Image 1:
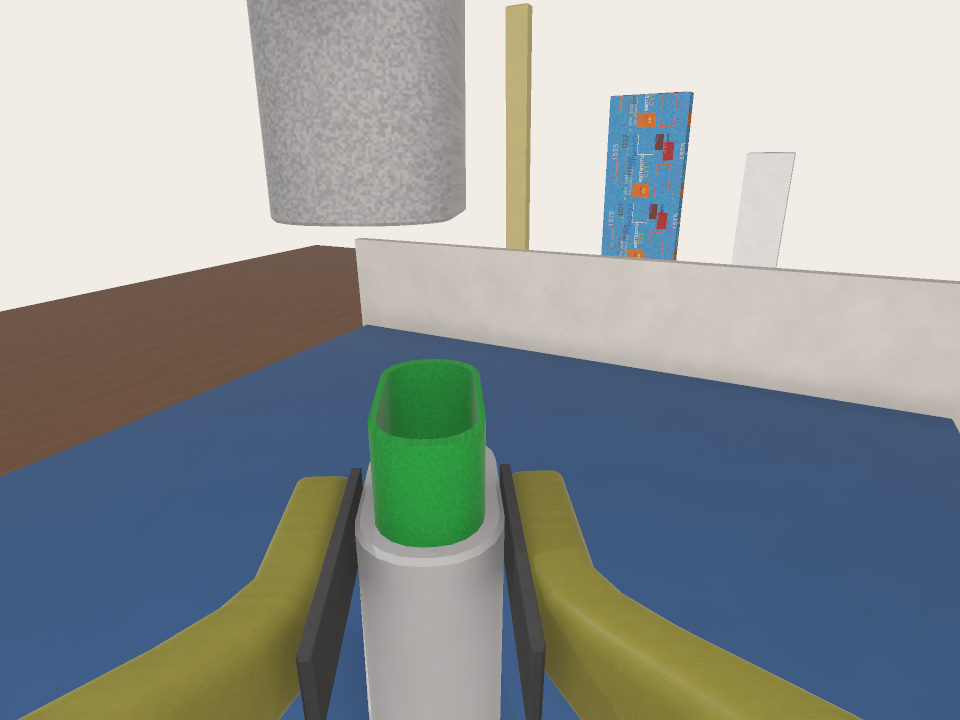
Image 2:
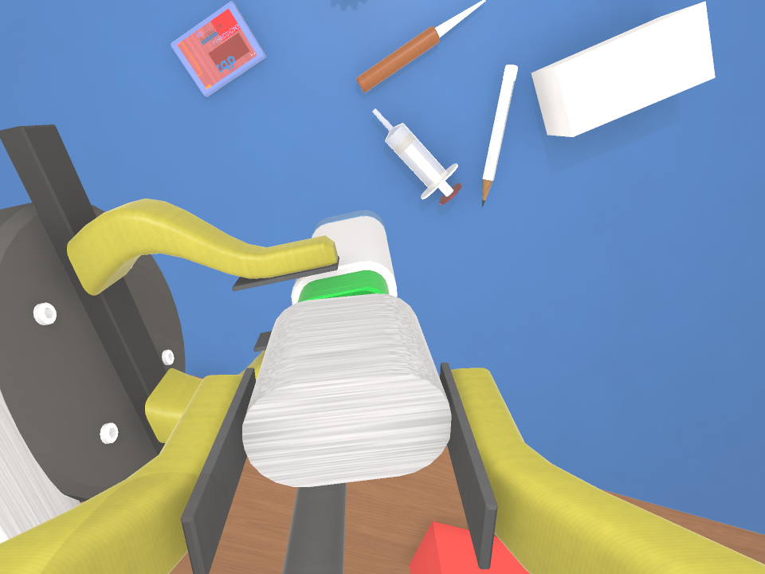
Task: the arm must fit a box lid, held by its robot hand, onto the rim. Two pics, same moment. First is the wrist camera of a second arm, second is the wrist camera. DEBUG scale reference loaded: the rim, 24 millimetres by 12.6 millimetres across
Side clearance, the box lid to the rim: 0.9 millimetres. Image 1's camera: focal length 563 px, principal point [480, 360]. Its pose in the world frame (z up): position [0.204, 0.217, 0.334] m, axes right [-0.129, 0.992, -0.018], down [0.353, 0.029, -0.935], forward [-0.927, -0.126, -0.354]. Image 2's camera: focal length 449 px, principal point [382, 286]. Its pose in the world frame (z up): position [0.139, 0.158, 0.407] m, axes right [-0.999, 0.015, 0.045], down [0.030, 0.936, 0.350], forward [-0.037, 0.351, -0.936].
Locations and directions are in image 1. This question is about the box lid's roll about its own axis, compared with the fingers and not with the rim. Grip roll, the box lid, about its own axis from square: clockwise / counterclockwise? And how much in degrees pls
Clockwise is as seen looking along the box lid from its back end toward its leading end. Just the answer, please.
counterclockwise, 4 degrees
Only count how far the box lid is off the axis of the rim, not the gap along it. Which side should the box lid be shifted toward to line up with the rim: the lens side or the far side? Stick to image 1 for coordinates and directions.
the lens side
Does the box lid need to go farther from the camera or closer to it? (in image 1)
Closer to the camera, by 3.0 mm.
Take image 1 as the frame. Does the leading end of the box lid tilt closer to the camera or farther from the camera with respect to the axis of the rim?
closer
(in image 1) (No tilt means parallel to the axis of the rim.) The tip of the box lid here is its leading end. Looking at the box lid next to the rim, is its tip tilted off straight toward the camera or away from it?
Its tip is tilted off toward the camera.
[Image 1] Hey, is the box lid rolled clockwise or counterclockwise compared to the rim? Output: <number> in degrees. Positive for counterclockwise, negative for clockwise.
-7
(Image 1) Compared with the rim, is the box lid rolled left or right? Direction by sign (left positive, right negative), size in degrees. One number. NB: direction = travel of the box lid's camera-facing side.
7
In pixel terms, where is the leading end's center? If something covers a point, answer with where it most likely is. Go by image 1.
[380, 214]
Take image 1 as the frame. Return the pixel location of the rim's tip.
[428, 395]
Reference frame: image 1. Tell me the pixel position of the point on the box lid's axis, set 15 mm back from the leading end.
[372, 59]
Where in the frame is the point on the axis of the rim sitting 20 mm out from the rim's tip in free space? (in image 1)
[423, 220]
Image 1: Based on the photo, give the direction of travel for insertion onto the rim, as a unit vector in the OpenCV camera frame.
[0.00, 0.93, 0.36]
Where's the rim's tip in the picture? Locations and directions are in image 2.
[342, 316]
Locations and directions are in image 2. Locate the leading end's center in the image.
[346, 336]
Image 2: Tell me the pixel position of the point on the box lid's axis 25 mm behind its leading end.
[348, 417]
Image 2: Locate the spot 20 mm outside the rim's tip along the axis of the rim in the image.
[339, 358]
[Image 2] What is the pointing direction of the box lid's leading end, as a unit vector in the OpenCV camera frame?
[-0.09, -0.36, 0.93]
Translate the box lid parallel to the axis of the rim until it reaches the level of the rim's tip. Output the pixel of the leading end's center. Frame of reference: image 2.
[348, 296]
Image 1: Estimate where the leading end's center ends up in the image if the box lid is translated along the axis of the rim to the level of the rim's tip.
[390, 387]
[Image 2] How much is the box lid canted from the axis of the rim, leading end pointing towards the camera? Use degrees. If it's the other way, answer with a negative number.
-1
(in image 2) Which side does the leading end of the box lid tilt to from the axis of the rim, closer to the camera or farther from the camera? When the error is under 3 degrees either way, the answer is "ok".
ok
